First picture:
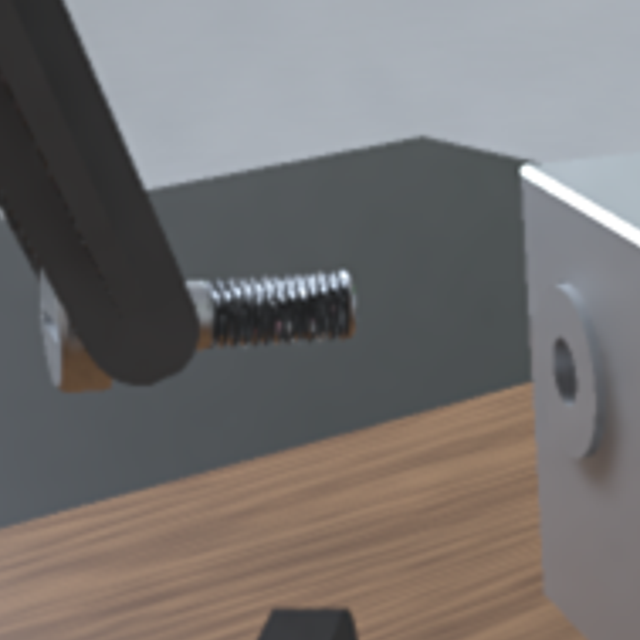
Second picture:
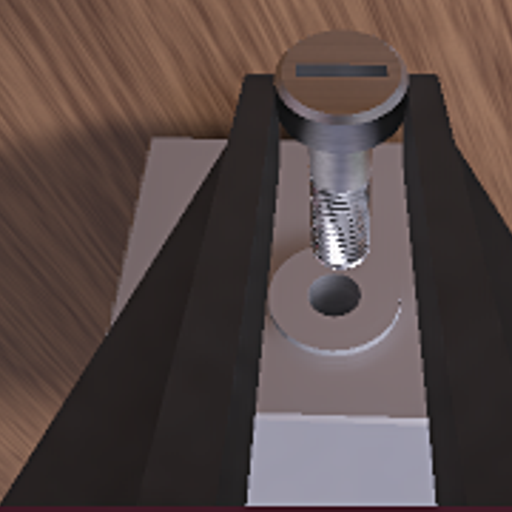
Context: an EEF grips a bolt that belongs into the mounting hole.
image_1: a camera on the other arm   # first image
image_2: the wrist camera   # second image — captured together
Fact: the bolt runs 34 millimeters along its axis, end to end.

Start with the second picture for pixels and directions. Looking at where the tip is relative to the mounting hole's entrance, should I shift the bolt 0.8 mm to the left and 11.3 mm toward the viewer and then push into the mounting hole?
No. That move goes the wrong way. Tilt the bolt's tail end 4 degrees away from the viewer, pivoting on its tip. Move the bolt 0.8 mm to the left and 11.3 mm away from the viewer. Then slide it straight in.
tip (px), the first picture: [348, 305]
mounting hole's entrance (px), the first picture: [564, 372]
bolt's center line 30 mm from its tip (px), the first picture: [85, 322]
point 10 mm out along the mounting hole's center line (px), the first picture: [486, 383]
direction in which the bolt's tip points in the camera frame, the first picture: [0.92, -0.12, 0.36]
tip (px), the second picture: [340, 247]
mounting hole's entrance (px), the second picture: [334, 294]
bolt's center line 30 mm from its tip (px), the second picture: [341, 94]
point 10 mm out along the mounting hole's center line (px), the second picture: [334, 254]
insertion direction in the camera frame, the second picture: [0.00, 0.72, 0.69]
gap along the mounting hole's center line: 25.6 mm
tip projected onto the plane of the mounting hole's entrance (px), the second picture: [340, 355]
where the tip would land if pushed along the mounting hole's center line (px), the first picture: [556, 278]
